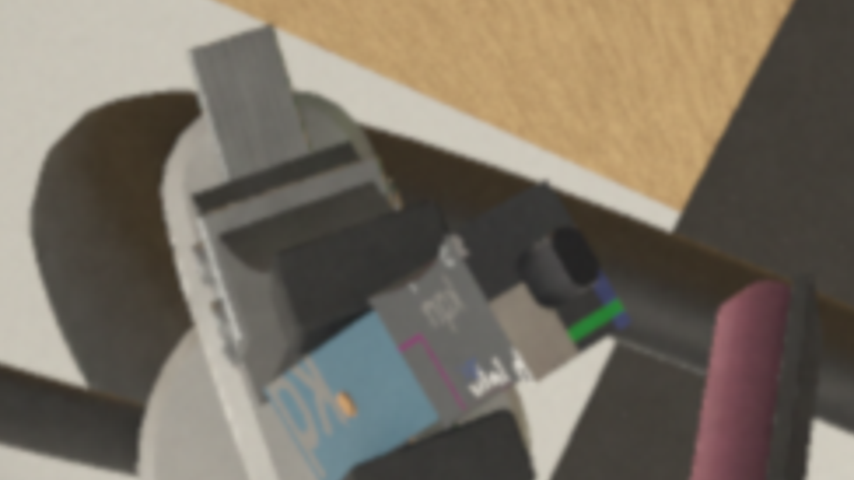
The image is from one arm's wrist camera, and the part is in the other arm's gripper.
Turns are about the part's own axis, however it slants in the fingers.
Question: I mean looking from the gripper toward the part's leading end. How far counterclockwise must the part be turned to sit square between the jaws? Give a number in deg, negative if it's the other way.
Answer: +12
